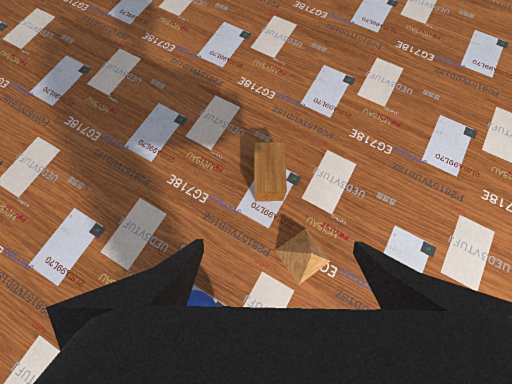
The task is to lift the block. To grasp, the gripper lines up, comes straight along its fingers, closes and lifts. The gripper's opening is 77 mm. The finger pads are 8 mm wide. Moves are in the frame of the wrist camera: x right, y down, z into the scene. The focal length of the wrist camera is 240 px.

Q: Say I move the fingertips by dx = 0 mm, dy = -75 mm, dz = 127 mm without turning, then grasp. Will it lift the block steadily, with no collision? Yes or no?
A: No
